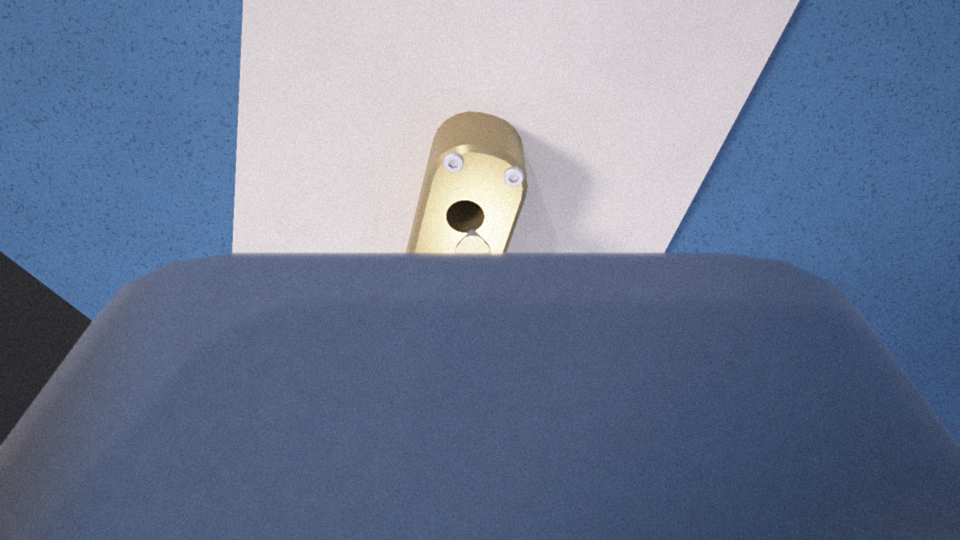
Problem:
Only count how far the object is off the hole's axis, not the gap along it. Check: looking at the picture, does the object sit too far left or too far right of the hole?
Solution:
Too far right

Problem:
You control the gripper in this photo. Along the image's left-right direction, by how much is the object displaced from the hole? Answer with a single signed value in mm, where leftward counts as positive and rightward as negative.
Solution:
-2 mm

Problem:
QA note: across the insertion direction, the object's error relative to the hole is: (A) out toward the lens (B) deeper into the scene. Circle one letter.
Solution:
B

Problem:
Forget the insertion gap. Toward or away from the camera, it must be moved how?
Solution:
Toward the camera
